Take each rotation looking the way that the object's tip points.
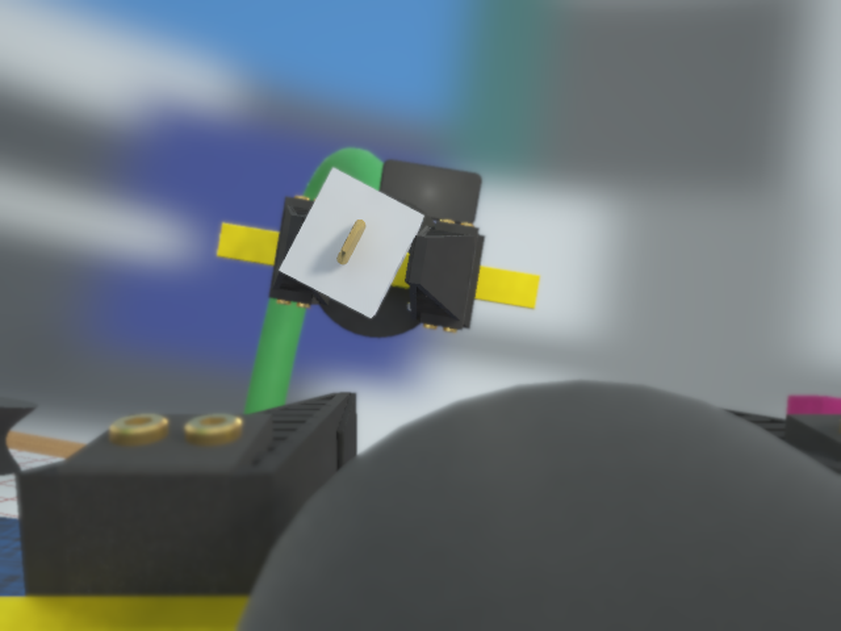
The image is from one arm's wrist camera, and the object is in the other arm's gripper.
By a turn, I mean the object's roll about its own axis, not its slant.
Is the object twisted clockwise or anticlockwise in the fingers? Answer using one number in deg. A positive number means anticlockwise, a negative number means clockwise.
18
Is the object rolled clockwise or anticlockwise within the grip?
Anticlockwise
